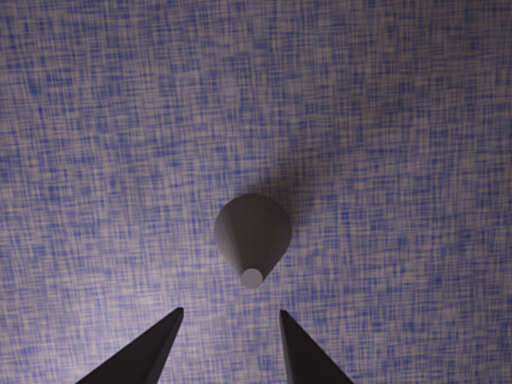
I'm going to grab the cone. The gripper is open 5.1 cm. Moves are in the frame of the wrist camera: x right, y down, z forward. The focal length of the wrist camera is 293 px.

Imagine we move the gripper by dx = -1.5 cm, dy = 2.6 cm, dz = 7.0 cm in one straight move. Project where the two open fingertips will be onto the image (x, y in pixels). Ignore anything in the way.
(186, 308) and (252, 310)

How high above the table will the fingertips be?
4.7 cm

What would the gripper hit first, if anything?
Nothing

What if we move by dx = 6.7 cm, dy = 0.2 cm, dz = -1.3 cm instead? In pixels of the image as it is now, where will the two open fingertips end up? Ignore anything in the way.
(314, 327) and (418, 329)

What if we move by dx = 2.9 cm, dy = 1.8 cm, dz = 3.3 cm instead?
(241, 318) and (319, 320)

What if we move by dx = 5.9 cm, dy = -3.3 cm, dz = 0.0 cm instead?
(294, 250) and (389, 253)

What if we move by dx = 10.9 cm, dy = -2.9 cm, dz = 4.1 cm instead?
(360, 244) and (435, 246)
